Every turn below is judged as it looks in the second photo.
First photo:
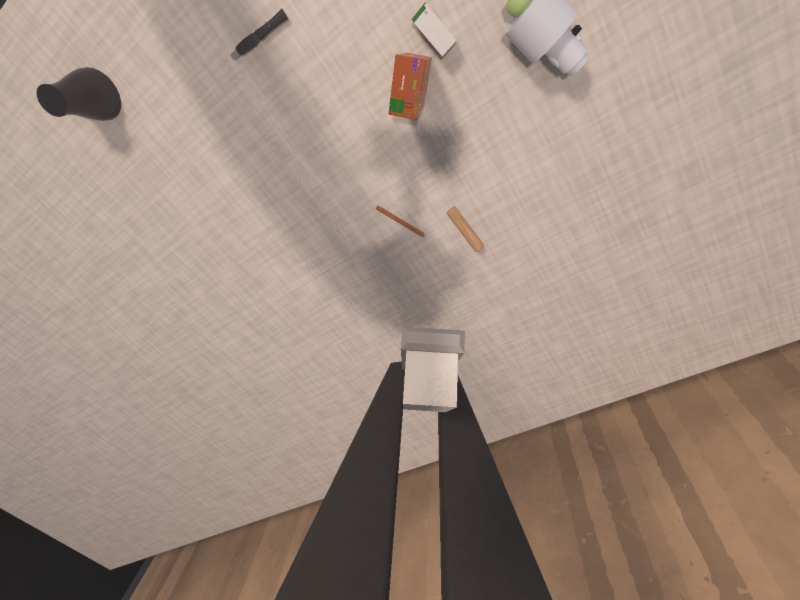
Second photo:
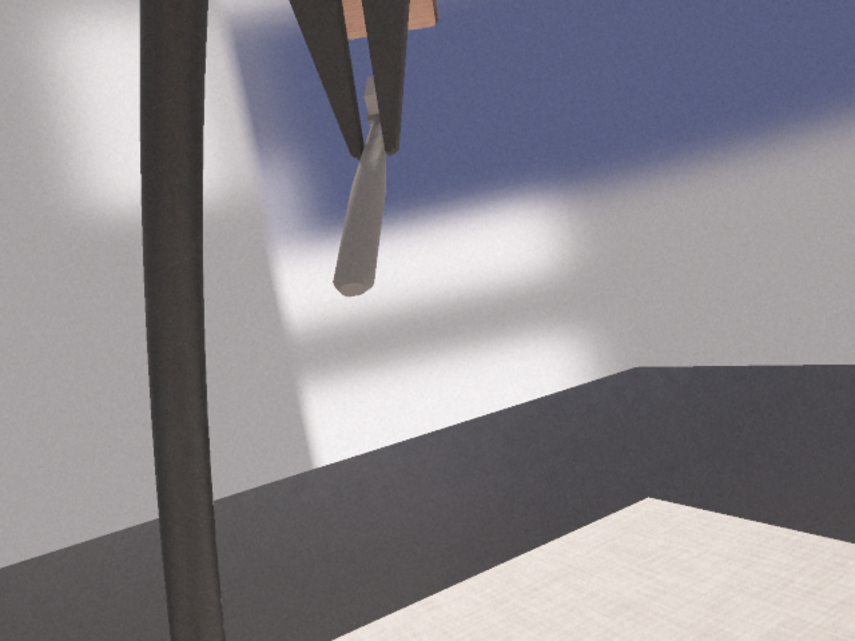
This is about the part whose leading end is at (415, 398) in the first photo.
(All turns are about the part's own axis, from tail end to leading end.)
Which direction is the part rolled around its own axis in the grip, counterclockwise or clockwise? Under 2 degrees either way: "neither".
neither

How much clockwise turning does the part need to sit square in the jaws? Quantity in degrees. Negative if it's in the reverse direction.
0

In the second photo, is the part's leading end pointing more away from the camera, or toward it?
Toward
